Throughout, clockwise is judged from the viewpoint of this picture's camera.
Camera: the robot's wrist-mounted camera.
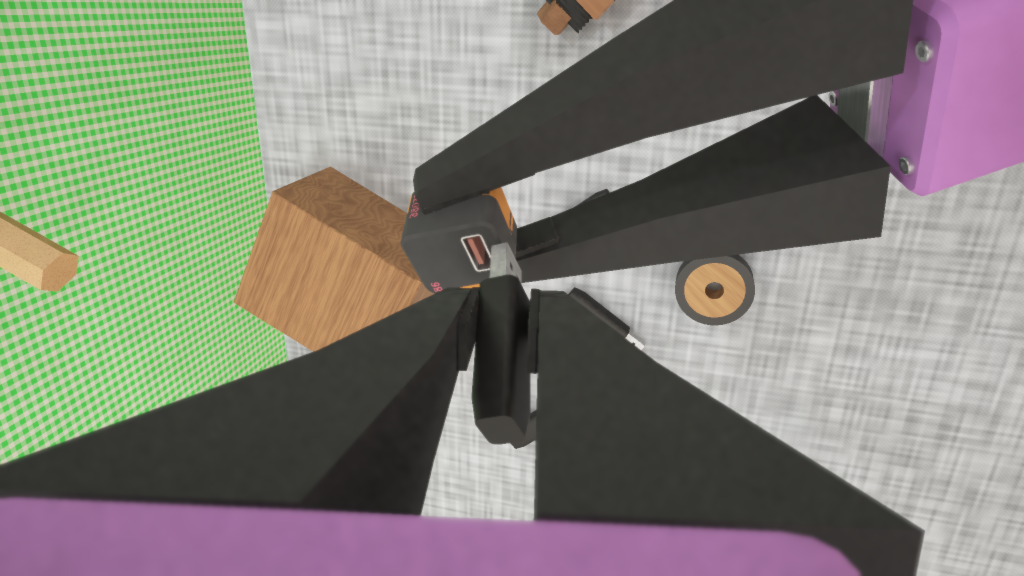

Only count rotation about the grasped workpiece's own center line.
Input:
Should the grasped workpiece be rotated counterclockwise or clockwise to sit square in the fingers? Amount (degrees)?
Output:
18° clockwise
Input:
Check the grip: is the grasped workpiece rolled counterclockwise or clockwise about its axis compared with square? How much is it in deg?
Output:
18° counterclockwise
